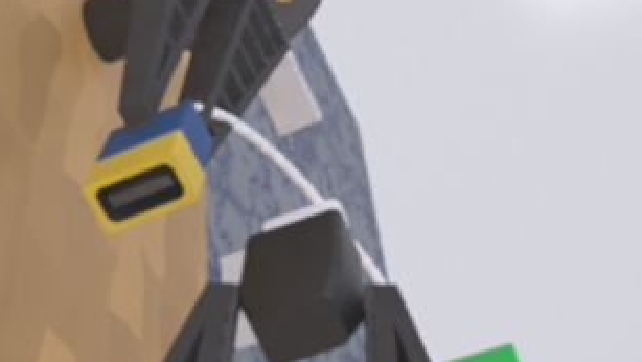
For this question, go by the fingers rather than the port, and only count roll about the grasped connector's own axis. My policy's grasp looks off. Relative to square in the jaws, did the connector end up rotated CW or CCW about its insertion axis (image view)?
CCW
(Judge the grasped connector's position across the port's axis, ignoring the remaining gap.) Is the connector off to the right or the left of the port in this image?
The right
